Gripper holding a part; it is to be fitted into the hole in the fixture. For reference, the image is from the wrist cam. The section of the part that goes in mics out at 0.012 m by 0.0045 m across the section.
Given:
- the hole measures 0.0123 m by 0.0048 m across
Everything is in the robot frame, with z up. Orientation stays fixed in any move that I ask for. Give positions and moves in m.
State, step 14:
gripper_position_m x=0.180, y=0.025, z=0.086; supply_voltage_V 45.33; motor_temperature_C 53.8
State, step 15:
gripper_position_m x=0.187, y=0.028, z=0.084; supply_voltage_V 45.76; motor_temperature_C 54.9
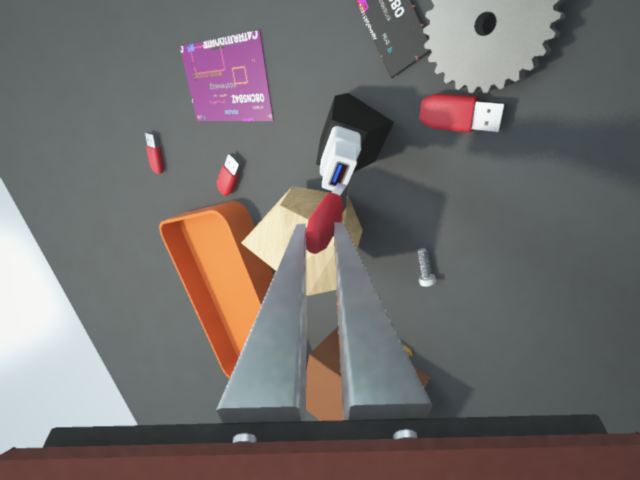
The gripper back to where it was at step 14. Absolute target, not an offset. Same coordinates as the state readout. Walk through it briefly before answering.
Now at x=0.187, y=0.028, z=0.084
Move by x=-0.007, y=-0.003, z=0.002
x: 0.187 - 0.007 = 0.180
y: 0.028 - 0.003 = 0.025
z: 0.084 + 0.002 = 0.086
Answer: x=0.180, y=0.025, z=0.086
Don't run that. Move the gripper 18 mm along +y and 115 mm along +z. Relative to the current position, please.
x=0.000, y=0.018, z=0.115
